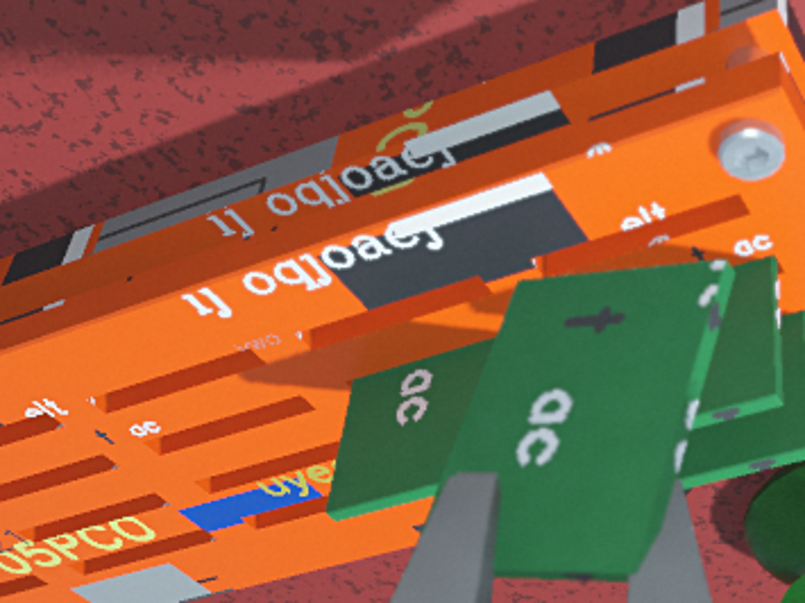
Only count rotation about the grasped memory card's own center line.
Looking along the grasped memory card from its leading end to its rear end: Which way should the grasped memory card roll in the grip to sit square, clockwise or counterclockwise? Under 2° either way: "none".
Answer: Counterclockwise
